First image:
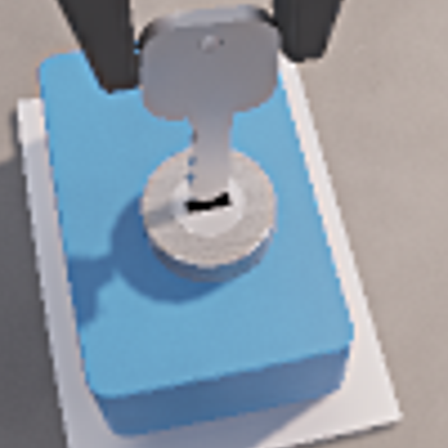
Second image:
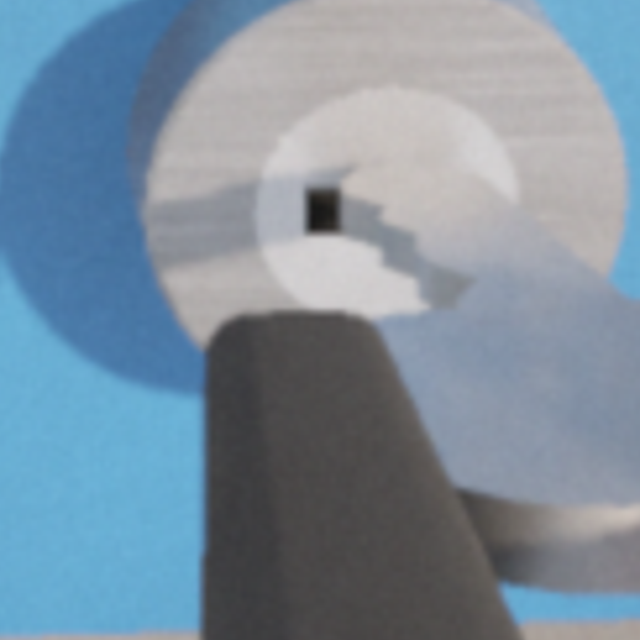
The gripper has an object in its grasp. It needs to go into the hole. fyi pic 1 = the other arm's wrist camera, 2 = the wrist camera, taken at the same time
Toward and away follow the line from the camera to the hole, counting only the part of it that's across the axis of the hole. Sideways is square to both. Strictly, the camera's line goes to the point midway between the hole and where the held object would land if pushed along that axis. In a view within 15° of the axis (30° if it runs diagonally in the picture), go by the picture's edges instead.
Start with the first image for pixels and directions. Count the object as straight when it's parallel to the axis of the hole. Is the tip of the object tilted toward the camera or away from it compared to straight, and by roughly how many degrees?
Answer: Toward the camera, 9°

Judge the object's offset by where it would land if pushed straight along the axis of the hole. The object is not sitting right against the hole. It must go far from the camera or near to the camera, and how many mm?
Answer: Near to the camera, by 1.6 mm.

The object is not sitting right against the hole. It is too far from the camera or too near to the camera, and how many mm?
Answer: Too far from the camera, by 1.6 mm.

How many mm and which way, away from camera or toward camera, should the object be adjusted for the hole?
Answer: 1.6 mm toward the camera.

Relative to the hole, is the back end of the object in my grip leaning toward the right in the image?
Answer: Yes

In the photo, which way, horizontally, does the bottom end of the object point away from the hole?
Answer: Left
